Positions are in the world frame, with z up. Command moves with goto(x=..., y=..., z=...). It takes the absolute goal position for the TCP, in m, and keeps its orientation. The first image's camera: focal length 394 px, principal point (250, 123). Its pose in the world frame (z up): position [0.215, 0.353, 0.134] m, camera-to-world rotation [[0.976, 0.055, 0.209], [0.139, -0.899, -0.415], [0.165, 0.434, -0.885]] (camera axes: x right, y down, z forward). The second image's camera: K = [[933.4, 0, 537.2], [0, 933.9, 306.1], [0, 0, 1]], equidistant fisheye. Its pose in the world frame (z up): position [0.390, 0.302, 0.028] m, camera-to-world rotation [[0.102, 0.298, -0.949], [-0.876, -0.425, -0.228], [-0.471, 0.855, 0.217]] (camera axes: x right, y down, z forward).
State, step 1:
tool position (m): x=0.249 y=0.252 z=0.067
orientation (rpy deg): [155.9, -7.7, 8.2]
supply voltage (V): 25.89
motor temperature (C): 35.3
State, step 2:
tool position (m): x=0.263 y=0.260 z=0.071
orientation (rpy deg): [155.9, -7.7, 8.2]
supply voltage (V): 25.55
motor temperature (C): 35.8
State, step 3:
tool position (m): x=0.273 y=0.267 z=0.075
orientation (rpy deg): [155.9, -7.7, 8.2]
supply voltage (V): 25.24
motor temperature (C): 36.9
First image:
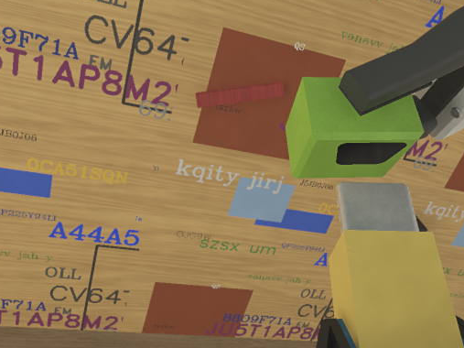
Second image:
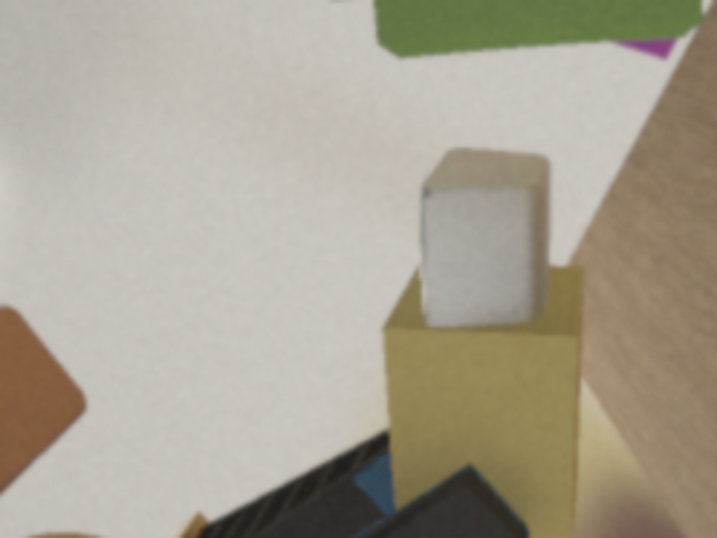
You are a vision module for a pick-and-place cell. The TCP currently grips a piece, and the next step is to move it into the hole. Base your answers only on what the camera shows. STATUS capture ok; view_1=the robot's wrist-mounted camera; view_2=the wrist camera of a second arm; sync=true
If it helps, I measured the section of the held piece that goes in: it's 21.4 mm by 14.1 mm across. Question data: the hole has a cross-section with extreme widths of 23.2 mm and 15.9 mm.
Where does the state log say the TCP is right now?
x=0.273 y=0.267 z=0.075
